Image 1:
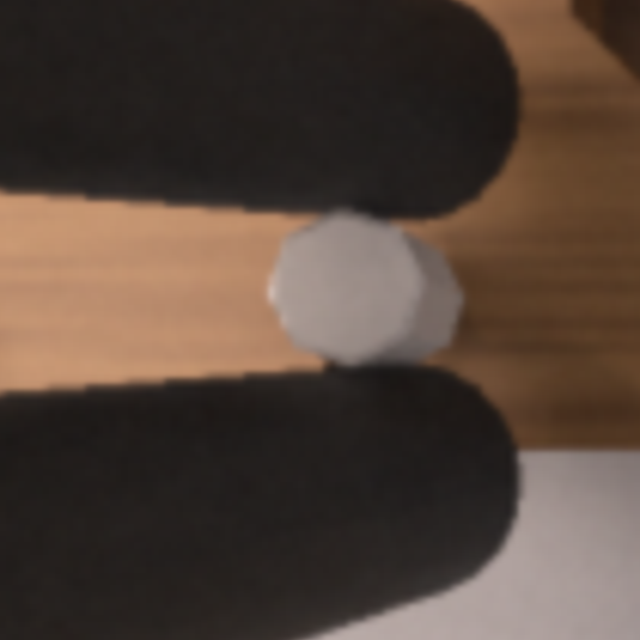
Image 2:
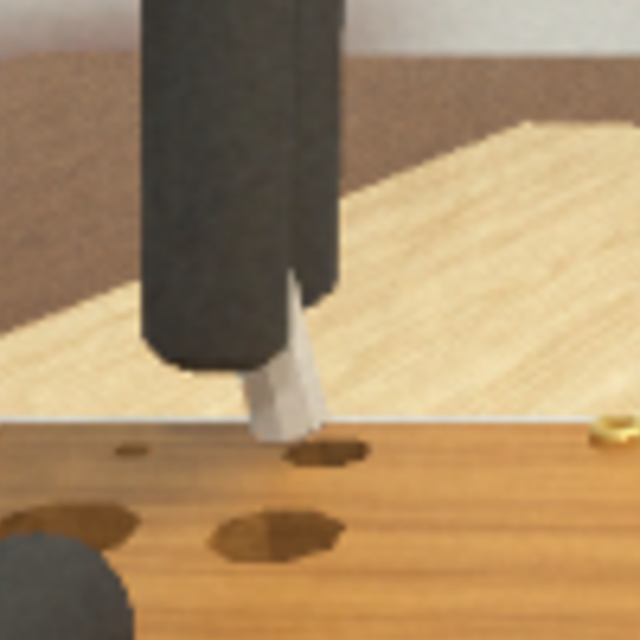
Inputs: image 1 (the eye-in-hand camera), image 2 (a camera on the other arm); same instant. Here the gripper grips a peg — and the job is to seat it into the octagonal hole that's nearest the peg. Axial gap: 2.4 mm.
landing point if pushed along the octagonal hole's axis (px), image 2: (294, 452)
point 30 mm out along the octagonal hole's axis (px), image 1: (204, 294)
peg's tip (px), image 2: (292, 430)
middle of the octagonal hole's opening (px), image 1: (357, 300)
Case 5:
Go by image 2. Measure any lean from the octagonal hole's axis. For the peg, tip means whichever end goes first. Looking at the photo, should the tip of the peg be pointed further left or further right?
It should be pointed further left.
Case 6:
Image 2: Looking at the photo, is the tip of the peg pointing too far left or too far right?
It's pointing too far right.
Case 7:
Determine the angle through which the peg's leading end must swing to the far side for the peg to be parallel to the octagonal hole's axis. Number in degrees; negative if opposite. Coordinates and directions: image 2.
1
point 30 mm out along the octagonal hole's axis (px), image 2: (298, 161)
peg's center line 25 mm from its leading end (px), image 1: (352, 288)
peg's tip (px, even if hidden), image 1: (400, 302)
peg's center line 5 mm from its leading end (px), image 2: (280, 383)
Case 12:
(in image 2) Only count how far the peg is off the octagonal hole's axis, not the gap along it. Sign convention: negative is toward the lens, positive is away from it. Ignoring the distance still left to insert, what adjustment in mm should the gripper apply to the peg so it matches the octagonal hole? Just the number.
-1.0
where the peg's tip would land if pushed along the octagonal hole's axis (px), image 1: (409, 302)
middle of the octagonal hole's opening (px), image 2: (327, 452)
